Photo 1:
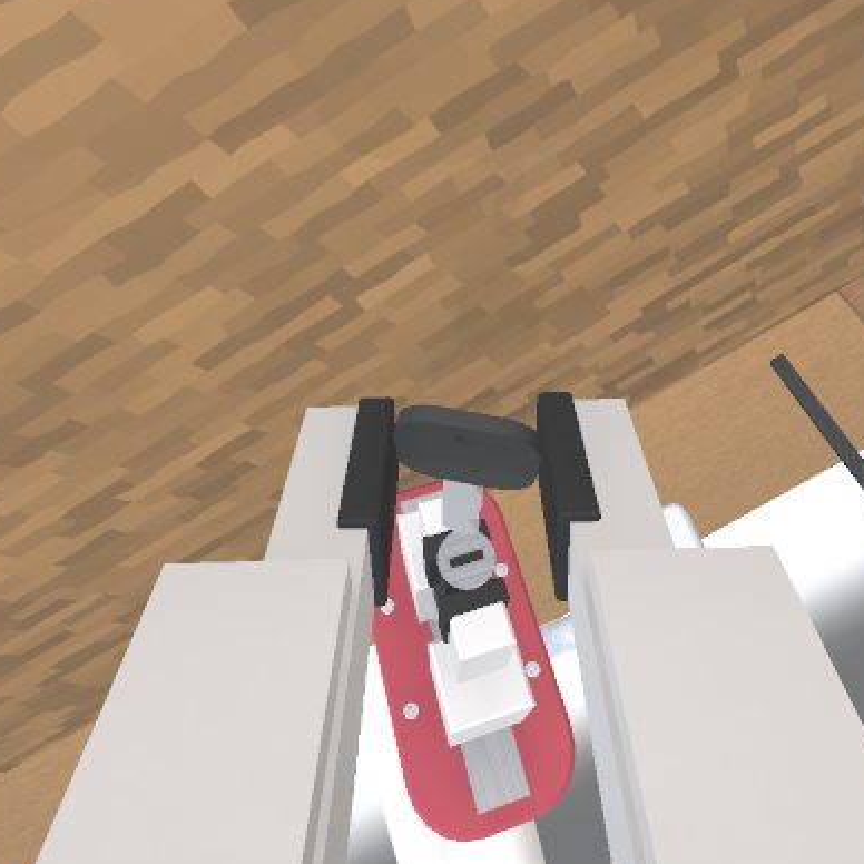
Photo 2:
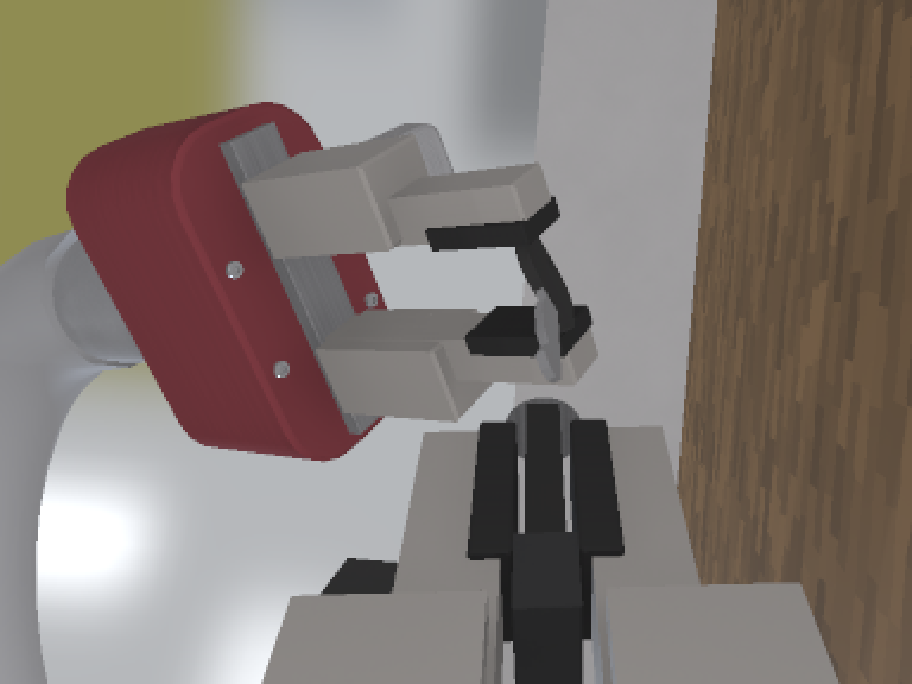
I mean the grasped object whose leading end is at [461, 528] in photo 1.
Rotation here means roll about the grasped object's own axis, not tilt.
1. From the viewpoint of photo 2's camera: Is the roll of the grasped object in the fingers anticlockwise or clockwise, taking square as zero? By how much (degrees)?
anticlockwise, 12°
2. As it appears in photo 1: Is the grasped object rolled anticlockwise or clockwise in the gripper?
clockwise
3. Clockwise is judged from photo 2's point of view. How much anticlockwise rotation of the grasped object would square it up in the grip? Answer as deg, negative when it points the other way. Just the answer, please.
-12
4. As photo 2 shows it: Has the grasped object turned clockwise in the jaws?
no
